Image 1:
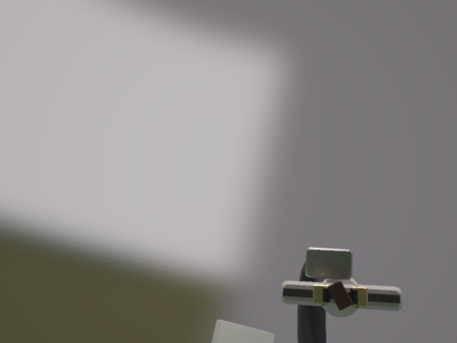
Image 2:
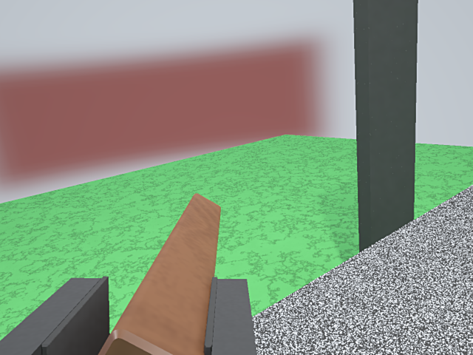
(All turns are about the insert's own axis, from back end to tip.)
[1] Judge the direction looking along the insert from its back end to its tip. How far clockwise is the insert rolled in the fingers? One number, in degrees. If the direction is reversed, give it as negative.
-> 29

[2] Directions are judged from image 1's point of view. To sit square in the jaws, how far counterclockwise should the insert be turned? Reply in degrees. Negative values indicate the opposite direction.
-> -29

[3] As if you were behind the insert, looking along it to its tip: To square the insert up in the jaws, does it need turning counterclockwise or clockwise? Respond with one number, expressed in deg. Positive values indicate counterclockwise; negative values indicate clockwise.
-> 29

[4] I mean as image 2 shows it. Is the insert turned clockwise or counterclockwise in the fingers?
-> clockwise
